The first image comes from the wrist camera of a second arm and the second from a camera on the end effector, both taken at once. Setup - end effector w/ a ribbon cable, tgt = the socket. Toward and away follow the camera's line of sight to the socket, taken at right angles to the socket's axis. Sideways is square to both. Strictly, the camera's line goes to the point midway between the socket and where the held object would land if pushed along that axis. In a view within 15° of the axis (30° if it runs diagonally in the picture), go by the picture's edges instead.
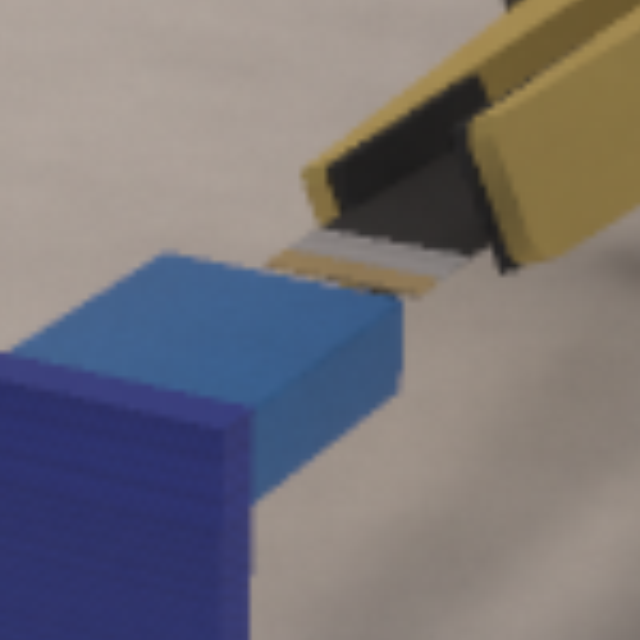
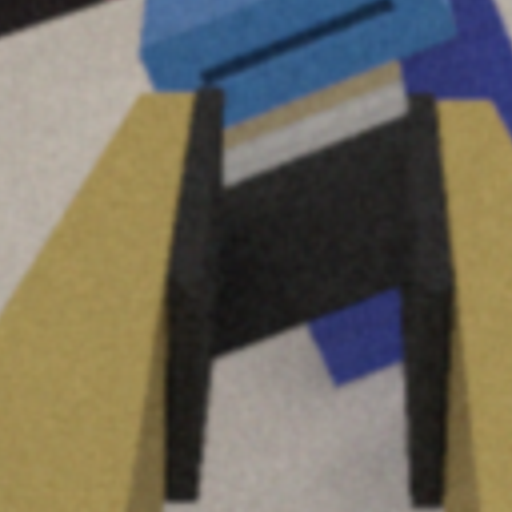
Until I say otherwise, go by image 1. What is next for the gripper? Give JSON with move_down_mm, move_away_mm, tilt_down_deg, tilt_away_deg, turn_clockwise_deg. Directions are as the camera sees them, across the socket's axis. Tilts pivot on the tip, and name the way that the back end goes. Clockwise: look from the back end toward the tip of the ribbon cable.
{"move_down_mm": -0.1, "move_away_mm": -0.1, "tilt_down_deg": 0, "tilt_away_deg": 0, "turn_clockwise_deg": 0}
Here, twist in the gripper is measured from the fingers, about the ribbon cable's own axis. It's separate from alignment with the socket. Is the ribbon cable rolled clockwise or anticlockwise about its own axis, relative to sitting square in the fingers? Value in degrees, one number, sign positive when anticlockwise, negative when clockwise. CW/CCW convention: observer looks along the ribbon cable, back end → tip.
24
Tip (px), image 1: x=341, y=280
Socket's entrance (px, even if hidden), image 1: x=278, y=322
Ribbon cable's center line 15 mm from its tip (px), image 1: x=416, y=227
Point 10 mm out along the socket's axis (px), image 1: x=332, y=284
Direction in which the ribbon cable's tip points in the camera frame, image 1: [-0.52, 0.39, -0.76]
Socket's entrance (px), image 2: x=297, y=42
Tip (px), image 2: x=301, y=101
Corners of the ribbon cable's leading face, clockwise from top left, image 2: x=206, y=136, x=394, y=60, x=397, y=66, x=209, y=142
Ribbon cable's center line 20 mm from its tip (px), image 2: x=308, y=218
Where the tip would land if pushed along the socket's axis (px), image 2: x=298, y=44
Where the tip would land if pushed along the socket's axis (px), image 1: x=278, y=324
